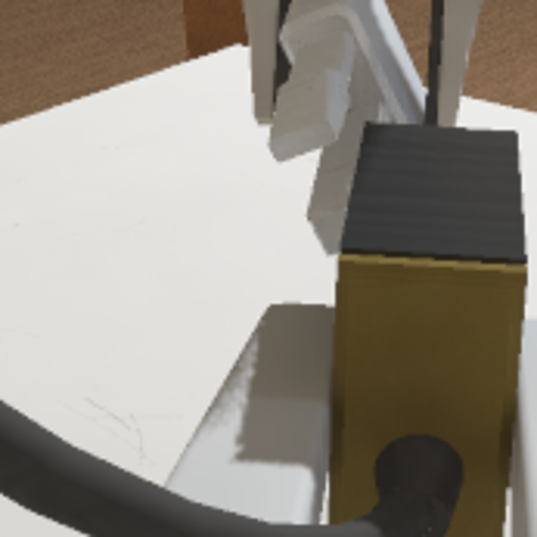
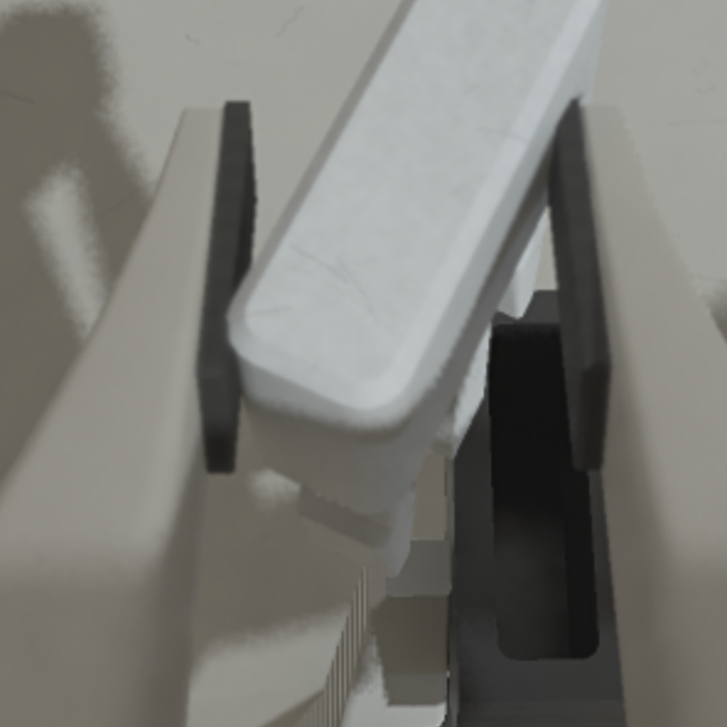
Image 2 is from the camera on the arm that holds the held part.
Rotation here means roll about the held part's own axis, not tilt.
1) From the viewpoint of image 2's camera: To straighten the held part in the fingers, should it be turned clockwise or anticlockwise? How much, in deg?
26° anticlockwise
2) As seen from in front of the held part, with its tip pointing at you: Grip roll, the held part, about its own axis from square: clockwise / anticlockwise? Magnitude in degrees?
26° anticlockwise
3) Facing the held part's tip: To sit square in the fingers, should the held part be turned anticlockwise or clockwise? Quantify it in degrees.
26° clockwise
